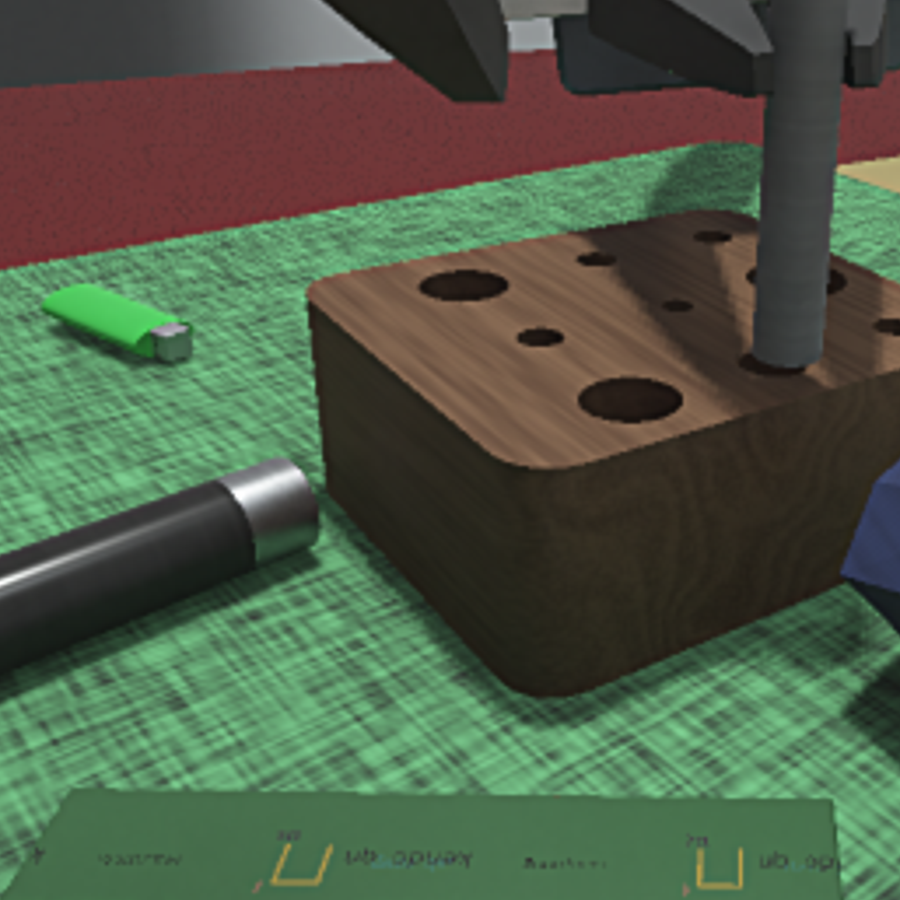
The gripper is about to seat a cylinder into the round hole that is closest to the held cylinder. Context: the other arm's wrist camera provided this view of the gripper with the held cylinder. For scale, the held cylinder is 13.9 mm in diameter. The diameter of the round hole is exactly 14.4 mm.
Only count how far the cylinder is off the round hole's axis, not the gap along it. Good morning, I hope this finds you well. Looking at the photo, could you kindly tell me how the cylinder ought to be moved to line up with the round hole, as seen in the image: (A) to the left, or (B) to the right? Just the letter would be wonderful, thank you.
A
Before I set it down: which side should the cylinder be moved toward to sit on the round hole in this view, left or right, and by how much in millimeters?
Left, 2.7 millimeters
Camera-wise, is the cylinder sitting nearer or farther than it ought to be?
nearer
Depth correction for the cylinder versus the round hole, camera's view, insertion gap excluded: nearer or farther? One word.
farther
